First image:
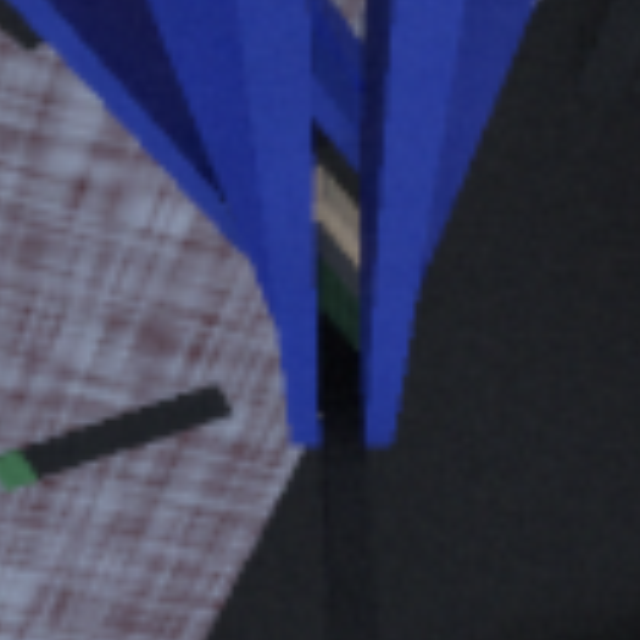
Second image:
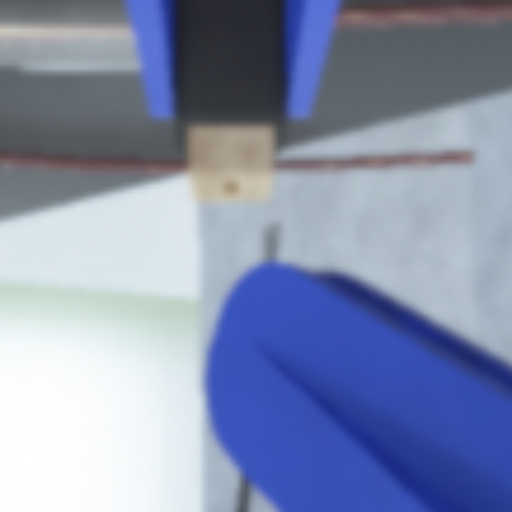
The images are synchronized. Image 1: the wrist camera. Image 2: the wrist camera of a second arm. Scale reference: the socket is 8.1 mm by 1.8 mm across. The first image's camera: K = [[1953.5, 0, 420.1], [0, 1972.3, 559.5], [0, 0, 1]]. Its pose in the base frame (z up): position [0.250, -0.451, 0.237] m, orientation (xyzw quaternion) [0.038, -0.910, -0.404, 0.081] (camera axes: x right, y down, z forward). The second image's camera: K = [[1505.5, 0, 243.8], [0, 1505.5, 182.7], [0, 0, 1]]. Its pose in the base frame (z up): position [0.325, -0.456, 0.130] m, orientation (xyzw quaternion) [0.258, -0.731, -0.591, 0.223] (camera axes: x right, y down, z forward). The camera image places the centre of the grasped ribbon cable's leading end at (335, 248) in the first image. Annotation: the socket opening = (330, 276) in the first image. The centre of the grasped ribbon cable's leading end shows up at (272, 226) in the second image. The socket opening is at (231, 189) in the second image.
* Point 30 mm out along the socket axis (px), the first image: (362, 516)
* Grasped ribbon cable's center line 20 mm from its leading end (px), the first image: (343, 432)
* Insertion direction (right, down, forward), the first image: [-0.12, -0.75, 0.65]
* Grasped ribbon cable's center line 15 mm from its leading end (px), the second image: (256, 374)
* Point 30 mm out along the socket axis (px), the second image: (236, 477)
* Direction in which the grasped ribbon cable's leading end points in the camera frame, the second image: [0.11, -0.99, 0.10]
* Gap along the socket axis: 5.1 mm
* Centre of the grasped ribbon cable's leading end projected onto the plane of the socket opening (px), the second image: (271, 176)
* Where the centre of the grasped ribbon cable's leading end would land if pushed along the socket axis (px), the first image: (330, 211)
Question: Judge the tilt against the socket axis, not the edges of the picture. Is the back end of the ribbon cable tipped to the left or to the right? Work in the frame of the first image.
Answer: left
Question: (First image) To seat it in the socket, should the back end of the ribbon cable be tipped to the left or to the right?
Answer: right
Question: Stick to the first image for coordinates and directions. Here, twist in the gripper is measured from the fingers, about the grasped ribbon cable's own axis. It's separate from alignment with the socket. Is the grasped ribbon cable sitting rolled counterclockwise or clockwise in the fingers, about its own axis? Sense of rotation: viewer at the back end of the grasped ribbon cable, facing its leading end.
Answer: Counterclockwise
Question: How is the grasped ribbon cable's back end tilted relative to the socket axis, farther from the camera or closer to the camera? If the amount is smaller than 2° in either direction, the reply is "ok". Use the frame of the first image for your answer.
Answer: Farther
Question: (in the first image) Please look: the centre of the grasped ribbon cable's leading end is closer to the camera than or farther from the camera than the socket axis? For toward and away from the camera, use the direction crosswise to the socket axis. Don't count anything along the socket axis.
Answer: Closer
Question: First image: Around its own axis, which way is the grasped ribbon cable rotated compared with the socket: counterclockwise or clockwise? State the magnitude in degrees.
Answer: 4° clockwise
